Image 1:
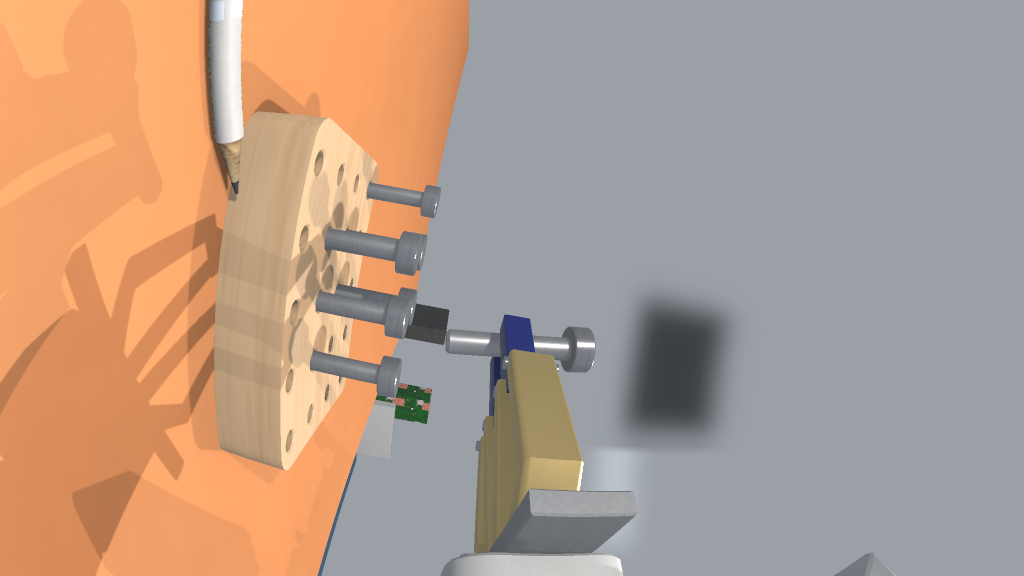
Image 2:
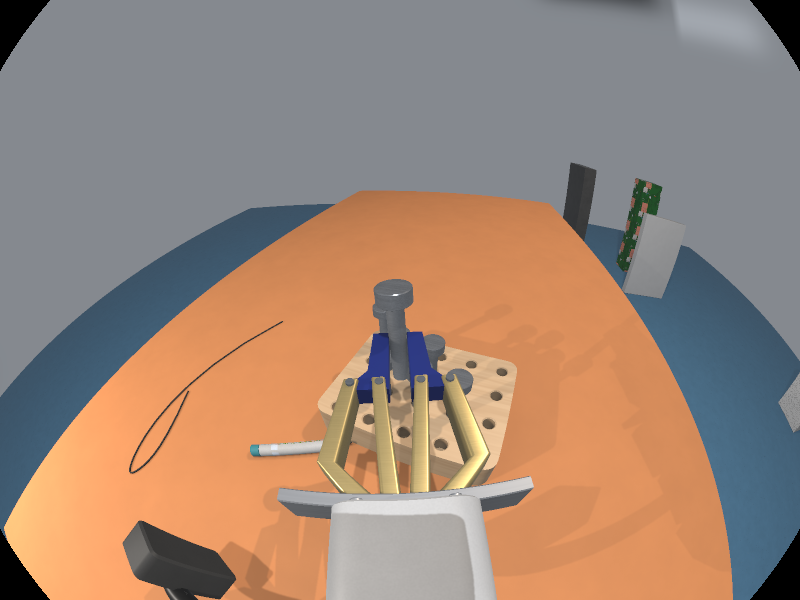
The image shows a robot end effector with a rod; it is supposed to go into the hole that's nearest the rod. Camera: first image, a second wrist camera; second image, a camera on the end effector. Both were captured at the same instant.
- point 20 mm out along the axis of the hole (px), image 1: [335, 321]
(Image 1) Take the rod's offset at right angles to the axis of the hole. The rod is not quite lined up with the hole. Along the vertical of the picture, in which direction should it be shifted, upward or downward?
Downward
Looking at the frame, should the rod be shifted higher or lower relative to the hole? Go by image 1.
Lower
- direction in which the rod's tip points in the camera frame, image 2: [0.07, 0.89, 0.46]
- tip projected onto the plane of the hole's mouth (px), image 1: [297, 310]
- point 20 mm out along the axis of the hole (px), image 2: [403, 419]
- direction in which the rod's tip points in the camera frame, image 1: [-0.97, -0.10, -0.22]
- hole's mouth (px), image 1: [295, 312]
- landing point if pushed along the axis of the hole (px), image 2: [403, 430]
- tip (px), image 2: [401, 376]
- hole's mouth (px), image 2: [403, 431]
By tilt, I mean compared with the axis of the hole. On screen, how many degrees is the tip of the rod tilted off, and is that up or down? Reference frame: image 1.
5°, down
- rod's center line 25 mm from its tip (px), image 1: [500, 345]
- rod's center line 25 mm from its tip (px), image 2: [398, 347]
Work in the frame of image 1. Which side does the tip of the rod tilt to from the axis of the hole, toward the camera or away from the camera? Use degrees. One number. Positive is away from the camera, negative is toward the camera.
-3
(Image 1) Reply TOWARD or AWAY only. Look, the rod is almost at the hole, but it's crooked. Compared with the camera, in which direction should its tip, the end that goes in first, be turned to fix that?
AWAY
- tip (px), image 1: [446, 341]
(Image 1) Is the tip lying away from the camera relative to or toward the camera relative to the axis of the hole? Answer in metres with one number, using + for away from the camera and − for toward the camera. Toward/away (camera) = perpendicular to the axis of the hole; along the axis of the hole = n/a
0.001
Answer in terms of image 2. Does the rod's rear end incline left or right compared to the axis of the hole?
left
